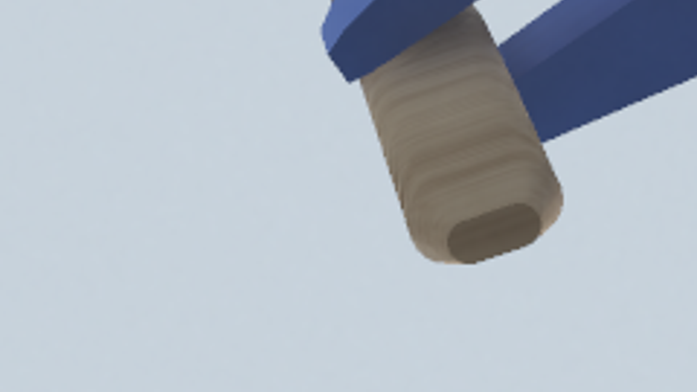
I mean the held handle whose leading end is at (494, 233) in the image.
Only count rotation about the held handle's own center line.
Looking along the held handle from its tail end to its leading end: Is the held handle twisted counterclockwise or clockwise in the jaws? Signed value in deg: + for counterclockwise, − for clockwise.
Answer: 17
